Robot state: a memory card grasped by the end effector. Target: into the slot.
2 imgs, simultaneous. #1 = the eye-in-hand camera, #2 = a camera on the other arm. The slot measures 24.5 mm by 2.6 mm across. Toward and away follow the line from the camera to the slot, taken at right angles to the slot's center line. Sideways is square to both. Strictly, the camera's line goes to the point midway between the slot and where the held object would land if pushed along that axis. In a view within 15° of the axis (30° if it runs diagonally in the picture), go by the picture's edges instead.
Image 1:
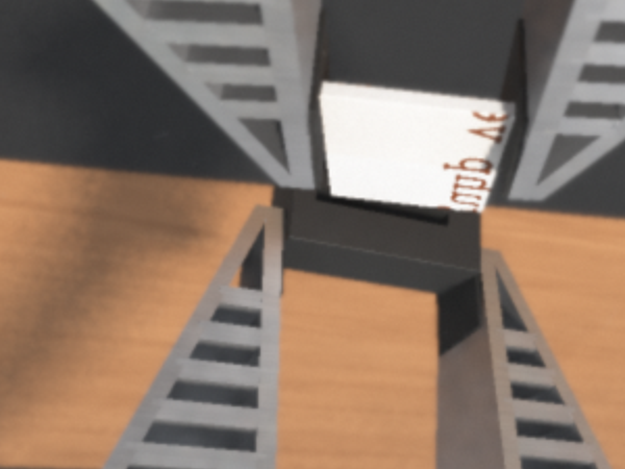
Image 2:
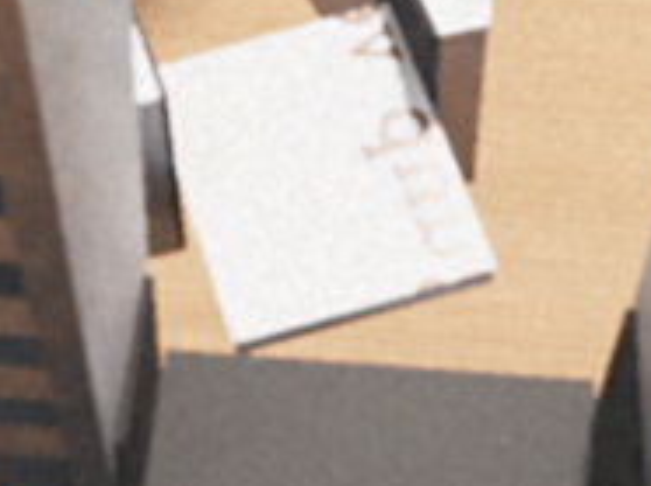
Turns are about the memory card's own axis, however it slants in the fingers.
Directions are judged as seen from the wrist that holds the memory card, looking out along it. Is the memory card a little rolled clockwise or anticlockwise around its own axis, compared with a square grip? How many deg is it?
Clockwise, 3.8°
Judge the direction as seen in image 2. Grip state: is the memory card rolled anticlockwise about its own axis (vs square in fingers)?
Yes
